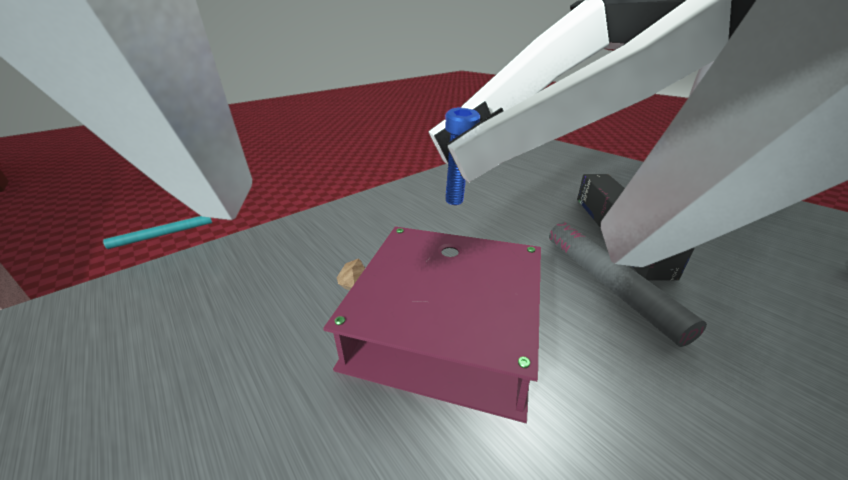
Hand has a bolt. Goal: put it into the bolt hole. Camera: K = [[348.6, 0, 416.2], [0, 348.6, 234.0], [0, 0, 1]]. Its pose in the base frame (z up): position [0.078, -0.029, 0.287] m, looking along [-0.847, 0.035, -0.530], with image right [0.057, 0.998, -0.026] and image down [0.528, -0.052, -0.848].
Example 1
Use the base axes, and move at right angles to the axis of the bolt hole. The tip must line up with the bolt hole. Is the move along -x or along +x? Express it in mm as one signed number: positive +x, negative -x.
0.4

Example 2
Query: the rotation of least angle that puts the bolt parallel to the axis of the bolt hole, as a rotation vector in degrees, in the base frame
[2, -8, 0]

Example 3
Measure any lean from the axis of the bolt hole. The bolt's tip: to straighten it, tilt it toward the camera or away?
Toward, by 8°.

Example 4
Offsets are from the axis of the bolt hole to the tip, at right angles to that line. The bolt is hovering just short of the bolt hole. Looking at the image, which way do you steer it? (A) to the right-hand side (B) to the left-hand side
B

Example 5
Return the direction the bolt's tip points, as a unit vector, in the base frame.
[-0.14, -0.03, -0.99]

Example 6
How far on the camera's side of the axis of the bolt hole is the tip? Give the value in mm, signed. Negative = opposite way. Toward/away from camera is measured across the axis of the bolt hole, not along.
-0.6

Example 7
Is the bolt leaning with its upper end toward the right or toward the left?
Its upper end is leaning toward the right.
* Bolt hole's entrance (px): (450, 250)
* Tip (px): (454, 200)
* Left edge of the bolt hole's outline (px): (441, 250)
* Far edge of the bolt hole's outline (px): (450, 245)
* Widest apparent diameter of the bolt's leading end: 18 px
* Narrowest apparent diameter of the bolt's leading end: 10 px
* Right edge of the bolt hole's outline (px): (458, 250)
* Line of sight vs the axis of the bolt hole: 55°
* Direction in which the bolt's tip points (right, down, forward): [-0.01, 0.77, 0.64]
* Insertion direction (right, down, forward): [0.03, 0.85, 0.53]

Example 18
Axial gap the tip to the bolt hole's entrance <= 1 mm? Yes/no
No
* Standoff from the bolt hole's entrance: 32.3 mm
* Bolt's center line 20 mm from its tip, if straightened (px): (455, 165)
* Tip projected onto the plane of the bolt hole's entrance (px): (452, 249)
